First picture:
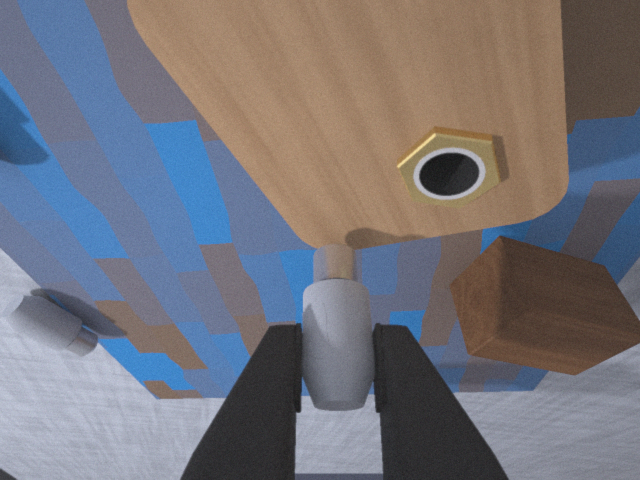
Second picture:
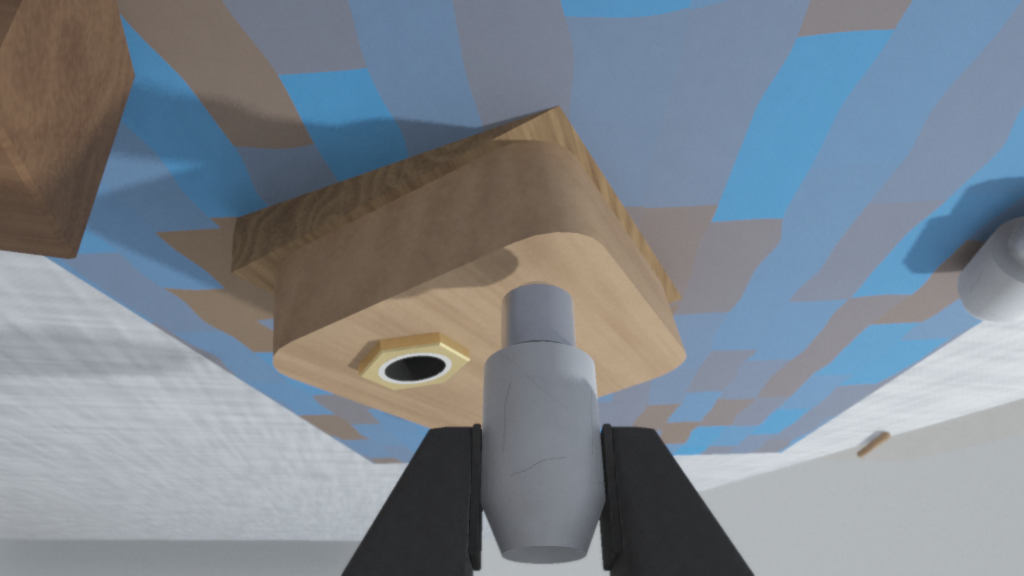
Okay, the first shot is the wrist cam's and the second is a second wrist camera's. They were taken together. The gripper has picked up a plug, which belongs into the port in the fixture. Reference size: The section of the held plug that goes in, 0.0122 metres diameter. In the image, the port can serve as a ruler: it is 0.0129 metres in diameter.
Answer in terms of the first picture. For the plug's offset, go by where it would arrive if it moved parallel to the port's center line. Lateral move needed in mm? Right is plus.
26 mm

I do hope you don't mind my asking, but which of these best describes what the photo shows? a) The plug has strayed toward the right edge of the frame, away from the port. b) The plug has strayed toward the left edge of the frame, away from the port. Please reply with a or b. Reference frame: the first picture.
b

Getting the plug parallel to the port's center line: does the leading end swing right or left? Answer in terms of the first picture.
right

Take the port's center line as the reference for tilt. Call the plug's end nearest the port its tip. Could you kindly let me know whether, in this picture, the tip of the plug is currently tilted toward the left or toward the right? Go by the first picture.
The tip is tilted toward the left.
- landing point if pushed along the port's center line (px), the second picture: [533, 278]
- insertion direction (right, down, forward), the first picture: [0.17, -0.77, 0.61]
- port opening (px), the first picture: [448, 175]
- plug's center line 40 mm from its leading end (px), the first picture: [338, 397]

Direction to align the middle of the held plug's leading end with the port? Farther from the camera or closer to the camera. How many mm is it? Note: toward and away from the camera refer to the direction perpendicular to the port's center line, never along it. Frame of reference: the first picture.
closer, 28 mm

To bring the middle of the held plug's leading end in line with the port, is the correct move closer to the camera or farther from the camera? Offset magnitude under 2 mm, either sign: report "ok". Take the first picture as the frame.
closer
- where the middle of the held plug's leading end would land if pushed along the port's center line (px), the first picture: [336, 241]
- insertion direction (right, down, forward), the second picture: [-0.17, -0.85, 0.50]
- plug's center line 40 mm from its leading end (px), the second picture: [543, 541]
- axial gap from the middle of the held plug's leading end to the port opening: 3 mm
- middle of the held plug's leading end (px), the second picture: [537, 295]
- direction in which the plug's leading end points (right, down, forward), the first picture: [0.00, -0.83, 0.56]
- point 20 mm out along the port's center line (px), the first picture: [451, 244]
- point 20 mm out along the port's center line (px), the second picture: [425, 462]
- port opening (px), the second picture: [415, 368]
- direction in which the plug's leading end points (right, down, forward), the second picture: [0.00, -0.83, 0.56]

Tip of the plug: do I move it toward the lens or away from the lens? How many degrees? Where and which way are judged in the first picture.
Away from the lens, 4.7°

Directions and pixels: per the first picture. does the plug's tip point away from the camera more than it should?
no
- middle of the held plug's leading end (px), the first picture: [335, 250]

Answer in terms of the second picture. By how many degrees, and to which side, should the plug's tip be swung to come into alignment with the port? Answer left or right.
10.0 degrees, left

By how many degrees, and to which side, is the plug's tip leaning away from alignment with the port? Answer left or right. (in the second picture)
10.0 degrees, right
